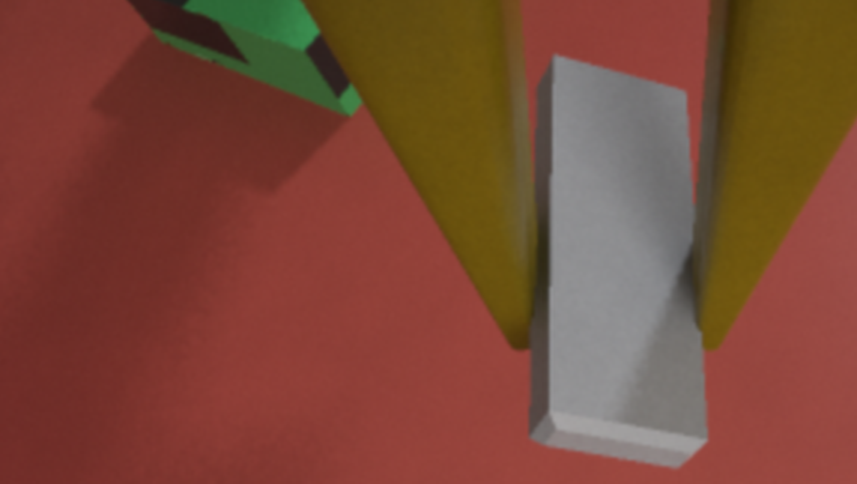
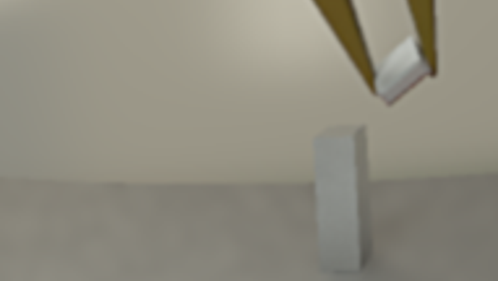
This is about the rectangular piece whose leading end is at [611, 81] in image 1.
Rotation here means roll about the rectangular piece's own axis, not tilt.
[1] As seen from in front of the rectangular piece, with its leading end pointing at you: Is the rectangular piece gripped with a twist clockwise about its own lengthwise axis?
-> no
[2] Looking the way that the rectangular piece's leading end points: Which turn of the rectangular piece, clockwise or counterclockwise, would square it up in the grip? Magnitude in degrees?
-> 23 degrees counterclockwise
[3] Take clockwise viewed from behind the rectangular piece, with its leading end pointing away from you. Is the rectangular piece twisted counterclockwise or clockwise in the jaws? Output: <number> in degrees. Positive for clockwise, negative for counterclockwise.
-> 23
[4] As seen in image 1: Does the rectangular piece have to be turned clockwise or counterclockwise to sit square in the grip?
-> counterclockwise
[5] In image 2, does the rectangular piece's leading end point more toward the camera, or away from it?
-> toward
